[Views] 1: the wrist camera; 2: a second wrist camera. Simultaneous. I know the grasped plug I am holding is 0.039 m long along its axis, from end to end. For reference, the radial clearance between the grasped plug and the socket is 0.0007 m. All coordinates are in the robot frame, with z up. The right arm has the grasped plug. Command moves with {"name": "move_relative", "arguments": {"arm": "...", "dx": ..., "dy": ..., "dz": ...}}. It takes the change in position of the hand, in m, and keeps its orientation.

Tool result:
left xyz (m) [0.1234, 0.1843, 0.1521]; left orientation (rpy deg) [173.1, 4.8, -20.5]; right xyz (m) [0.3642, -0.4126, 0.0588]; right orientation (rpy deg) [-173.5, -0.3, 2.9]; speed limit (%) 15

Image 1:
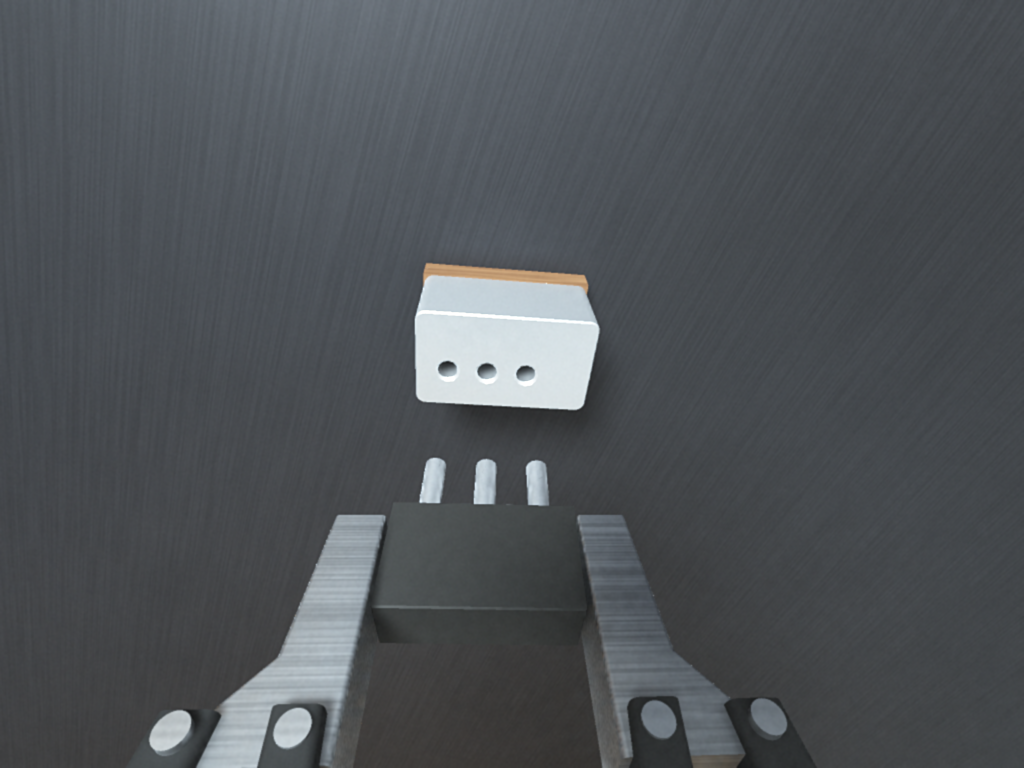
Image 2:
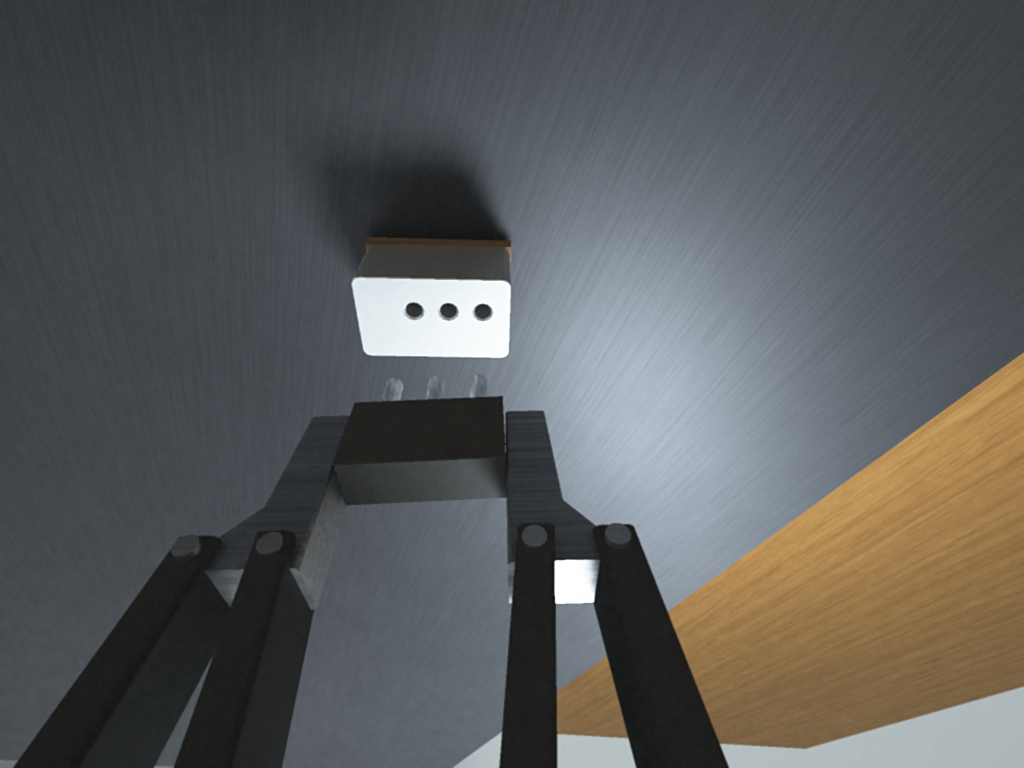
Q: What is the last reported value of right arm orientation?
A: [-173.5, -0.3, 2.9]
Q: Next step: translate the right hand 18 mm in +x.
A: {"name": "move_relative", "arguments": {"arm": "right", "dx": 0.0180, "dy": 0.0000, "dz": 0.0000}}
